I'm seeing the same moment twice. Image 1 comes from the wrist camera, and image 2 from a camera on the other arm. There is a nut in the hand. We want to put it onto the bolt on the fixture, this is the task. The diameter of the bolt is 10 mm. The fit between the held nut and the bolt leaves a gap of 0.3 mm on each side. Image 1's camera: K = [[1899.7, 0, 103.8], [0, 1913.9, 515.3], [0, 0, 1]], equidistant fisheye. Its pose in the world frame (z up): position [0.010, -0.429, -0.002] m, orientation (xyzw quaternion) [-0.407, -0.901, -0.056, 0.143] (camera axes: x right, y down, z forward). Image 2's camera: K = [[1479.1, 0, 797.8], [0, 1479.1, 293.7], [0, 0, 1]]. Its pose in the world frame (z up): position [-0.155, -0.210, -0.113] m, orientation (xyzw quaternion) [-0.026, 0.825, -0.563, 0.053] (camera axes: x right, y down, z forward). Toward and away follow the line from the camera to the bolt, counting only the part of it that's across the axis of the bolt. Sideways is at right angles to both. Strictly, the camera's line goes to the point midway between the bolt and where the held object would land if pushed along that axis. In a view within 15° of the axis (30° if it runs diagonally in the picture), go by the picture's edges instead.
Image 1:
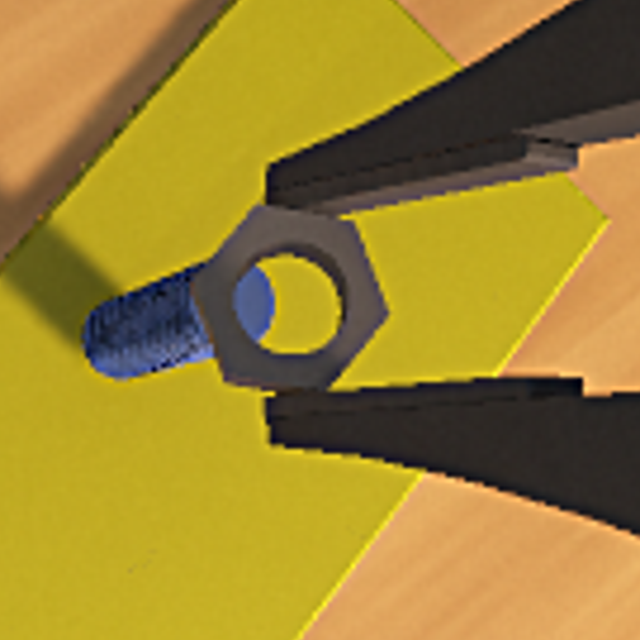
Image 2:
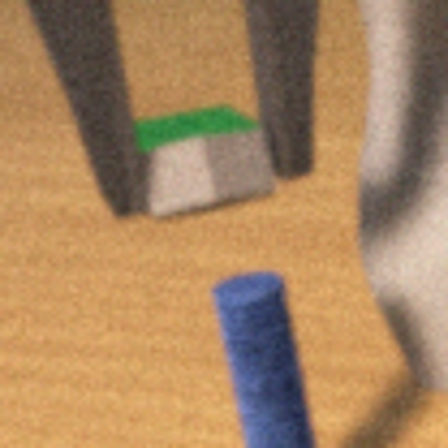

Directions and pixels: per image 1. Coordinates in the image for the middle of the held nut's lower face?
(285, 310)
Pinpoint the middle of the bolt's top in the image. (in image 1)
(232, 301)
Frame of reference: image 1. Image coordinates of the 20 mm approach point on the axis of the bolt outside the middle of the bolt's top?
(312, 275)
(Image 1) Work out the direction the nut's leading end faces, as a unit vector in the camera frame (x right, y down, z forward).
[0.03, 0.04, 1.00]
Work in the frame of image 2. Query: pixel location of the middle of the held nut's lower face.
(215, 206)
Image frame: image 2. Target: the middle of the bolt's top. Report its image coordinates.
(247, 283)
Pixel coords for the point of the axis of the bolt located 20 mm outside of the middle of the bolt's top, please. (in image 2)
(219, 144)
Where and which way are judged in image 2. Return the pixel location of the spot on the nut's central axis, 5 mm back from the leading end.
(206, 170)
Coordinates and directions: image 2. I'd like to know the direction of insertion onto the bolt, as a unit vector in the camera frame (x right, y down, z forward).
[0.06, 0.93, 0.36]
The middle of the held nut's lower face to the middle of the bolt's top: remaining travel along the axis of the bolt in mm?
12 mm
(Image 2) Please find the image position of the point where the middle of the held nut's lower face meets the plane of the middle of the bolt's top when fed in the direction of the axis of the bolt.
(233, 288)
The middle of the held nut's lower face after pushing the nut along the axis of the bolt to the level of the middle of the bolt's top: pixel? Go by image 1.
(240, 324)
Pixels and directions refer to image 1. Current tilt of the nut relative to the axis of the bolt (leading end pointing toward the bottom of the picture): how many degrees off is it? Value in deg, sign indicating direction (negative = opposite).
7
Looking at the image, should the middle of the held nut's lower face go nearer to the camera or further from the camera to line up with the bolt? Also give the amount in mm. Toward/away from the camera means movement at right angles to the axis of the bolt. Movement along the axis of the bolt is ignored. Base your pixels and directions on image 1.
0 mm
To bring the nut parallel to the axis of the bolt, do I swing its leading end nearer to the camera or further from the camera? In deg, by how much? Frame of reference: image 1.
nearer, 18°
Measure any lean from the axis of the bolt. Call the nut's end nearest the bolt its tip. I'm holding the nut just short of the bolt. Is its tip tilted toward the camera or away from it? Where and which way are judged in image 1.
Away from the camera.
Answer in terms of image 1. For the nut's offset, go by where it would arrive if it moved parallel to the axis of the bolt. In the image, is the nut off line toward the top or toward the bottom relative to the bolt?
Toward the bottom
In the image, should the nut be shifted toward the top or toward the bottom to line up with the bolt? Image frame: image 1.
Toward the top
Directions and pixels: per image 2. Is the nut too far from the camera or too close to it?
Too close to the camera, by 1 mm.
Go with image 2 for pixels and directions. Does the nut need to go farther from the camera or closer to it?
Farther from the camera, by 1 mm.
